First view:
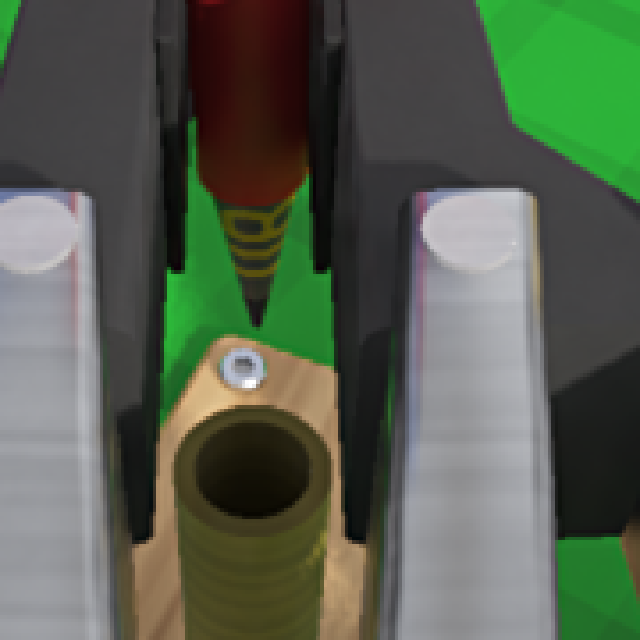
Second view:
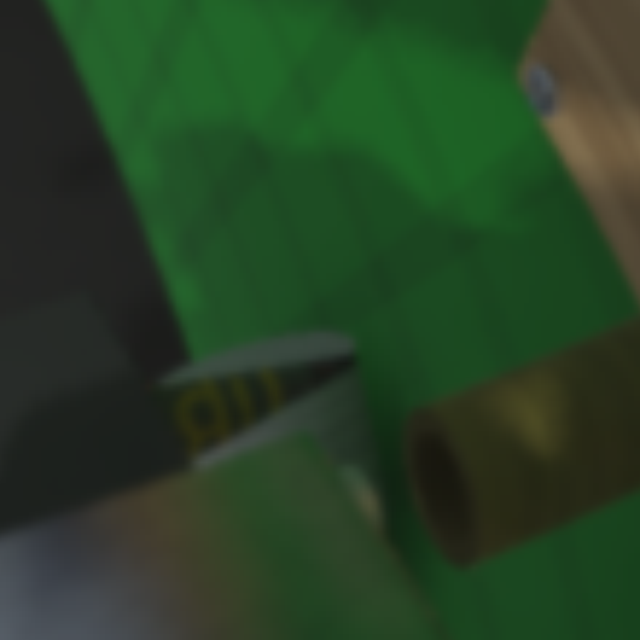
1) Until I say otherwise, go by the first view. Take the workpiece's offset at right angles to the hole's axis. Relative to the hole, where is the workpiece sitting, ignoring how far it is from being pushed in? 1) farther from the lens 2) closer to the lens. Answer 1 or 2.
1
